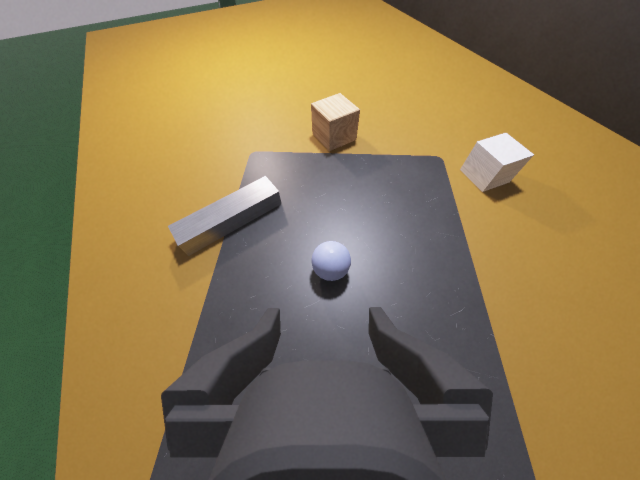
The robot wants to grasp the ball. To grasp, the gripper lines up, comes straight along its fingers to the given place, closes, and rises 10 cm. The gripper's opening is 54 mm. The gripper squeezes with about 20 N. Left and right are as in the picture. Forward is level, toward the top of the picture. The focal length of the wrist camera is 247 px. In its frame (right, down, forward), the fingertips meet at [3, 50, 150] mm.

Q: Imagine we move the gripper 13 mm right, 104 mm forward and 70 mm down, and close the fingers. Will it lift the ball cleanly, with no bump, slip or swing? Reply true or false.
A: false

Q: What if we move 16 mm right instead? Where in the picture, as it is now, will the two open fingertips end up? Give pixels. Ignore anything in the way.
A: [306, 321] and [394, 321]

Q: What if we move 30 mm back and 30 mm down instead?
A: [283, 379] and [366, 378]

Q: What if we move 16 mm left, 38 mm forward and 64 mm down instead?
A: [277, 295] and [336, 294]

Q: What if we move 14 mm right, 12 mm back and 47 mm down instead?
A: [308, 353] and [380, 353]

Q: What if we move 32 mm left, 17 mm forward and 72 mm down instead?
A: [258, 321] and [319, 321]

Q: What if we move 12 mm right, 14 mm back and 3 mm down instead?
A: [298, 348] and [390, 347]

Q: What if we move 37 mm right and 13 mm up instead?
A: [341, 316] and [437, 315]

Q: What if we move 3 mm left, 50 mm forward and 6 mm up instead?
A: [280, 246] and [358, 245]
